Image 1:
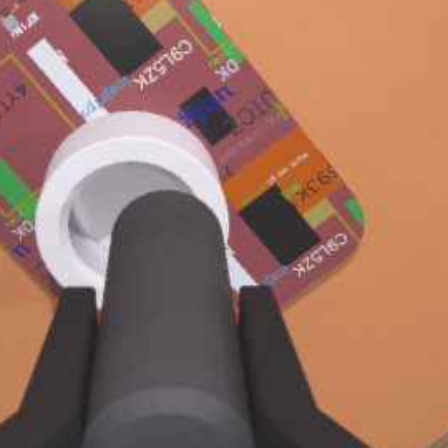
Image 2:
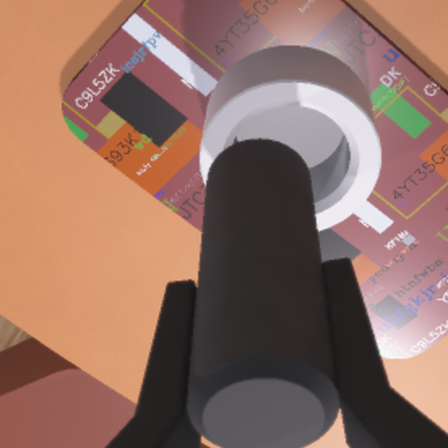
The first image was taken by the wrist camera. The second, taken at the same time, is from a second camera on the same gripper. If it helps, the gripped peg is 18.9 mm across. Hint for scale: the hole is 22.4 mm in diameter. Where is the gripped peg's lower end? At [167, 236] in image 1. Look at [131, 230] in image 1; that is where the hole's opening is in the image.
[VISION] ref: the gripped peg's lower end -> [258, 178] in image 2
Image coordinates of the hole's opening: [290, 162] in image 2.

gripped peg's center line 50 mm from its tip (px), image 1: [168, 415]
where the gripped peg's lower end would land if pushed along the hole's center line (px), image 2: [259, 168]
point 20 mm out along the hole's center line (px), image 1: [131, 282]
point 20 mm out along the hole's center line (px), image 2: [292, 224]
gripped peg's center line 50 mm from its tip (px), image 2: [262, 368]
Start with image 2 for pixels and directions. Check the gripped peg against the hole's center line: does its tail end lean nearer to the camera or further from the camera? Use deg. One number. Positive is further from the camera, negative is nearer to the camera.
-1
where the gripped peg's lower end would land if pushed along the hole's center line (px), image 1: [166, 228]
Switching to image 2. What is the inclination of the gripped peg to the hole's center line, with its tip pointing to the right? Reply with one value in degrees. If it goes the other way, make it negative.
-2
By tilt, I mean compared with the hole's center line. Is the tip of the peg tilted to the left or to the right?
The tip is tilted to the left.
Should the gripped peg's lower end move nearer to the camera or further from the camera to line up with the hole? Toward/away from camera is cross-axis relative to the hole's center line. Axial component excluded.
nearer
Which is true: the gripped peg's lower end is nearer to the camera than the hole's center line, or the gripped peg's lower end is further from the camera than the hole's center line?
further
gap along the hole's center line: 3.7 mm
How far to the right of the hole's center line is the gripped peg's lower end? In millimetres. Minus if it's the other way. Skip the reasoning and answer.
-5.9
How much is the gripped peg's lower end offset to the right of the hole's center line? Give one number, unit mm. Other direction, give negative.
-5.9
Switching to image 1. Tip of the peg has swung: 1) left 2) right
2
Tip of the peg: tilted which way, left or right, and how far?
2° to the right
